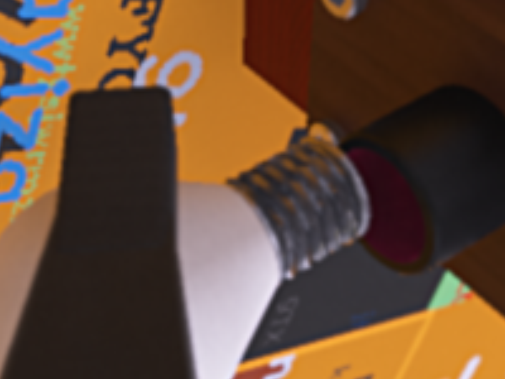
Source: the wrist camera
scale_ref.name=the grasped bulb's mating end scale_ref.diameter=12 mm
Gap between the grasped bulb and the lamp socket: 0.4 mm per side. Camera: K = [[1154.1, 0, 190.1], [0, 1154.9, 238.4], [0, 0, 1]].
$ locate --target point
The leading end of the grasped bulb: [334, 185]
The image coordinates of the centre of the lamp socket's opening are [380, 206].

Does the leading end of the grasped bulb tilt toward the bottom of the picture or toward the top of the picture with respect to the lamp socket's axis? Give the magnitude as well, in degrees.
0 degrees
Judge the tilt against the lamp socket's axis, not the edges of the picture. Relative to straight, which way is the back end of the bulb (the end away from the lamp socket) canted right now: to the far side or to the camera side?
Far side
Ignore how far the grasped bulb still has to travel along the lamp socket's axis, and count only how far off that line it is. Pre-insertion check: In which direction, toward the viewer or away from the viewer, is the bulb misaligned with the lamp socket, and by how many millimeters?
Away from the viewer, 2.7 mm
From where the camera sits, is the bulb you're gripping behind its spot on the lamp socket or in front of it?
Behind
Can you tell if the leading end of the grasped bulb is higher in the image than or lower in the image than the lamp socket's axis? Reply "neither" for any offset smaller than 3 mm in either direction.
higher
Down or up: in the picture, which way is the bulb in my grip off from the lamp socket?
up
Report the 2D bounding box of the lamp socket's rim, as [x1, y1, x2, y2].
[339, 148, 425, 263]
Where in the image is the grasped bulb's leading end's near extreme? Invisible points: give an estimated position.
[358, 171]
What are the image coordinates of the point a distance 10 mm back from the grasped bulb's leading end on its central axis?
[257, 229]
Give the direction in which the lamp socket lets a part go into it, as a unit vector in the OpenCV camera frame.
[0.81, -0.44, 0.39]
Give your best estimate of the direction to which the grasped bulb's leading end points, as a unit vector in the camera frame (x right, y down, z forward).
[0.82, -0.45, 0.35]
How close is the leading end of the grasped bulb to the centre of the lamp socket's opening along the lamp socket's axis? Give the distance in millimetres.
1.8 mm
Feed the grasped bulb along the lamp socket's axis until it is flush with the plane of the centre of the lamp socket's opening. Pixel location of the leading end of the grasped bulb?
[348, 178]
